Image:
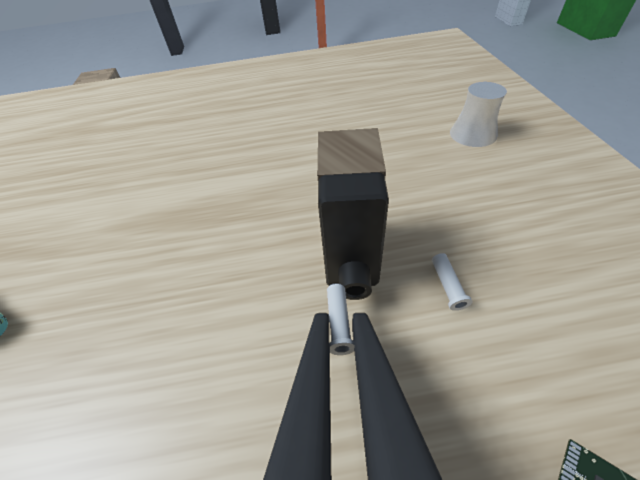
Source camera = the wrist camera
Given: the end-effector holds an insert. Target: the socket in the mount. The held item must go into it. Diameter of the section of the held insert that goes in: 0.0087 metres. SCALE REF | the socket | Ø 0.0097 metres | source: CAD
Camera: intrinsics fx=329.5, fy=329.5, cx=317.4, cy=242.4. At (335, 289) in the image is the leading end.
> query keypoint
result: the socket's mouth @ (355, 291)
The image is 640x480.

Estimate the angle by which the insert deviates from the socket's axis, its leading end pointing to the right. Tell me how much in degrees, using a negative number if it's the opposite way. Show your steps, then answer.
Leading end at (335, 289)
30 mm back along its center line: (341, 347)
If it were straight, that would be at (337, 349)
The difference has a component of 4.6 px to the right
At about 2.34 px/mm, that's 4.6 / 2.34 = 2.0 mm
Its rear end leans asin(2.0 / 30) = 4° that way, so its leading end points to the left
=> -4
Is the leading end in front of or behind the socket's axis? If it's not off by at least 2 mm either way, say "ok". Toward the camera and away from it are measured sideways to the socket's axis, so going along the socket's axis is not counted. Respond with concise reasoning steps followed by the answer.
Leading end at (335, 289), socket at (355, 291)
Gap along the axis ≈ 0.6 mm
Pushed straight in, it lands at (335, 288)
Its miss has a component of 4.3 px toward the viewer
Scale that way ≈ 1.07 px/mm
Offset = 4.3 / 1.07 = 4.0 mm
=> In front
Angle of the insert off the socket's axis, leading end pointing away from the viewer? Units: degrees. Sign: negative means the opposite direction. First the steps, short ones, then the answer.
If it were straight, the insert would be seen about 58° from end-on
It's seen about 54° from end-on
Its rear end leans 58 - 54 = 4° toward the viewer, so its leading end points away from the viewer
=> 4
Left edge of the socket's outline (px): (345, 292)
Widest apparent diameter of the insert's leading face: 18 px
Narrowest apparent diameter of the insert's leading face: 10 px
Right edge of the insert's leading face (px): (344, 288)
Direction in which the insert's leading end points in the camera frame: [-0.05, -0.72, 0.69]
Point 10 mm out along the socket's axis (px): (356, 310)
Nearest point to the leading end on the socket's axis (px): (355, 293)
